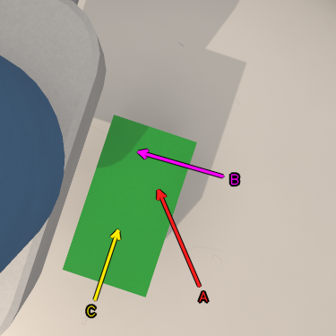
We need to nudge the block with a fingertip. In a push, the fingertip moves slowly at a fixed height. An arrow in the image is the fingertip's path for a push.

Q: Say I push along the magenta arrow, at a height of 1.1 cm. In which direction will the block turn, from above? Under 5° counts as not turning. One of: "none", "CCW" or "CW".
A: CCW
